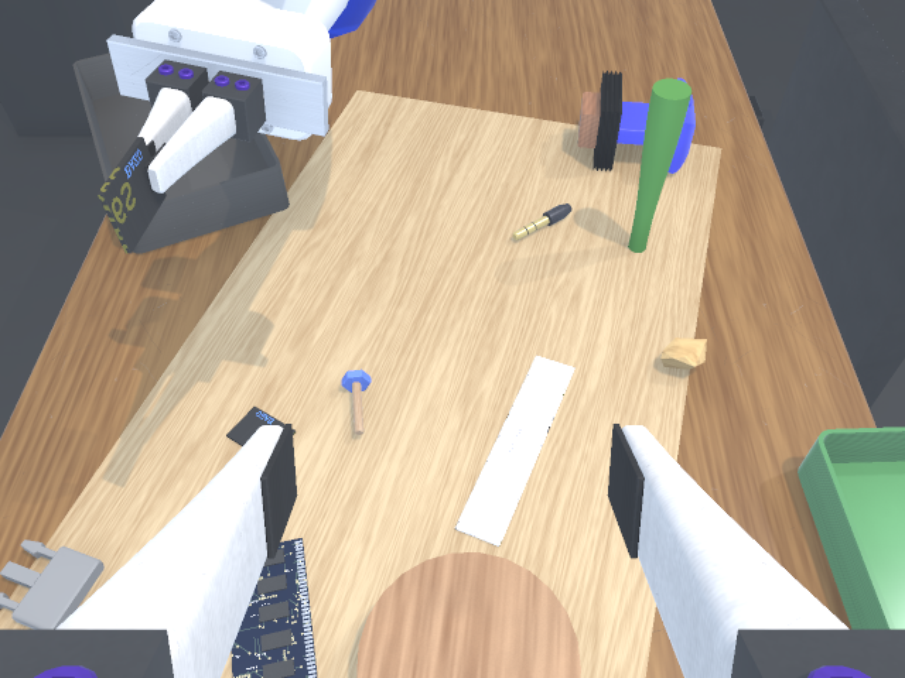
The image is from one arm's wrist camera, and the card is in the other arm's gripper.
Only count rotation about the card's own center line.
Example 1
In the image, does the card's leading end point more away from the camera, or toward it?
Toward

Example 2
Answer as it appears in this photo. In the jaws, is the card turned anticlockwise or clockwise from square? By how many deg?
Anticlockwise, 8°
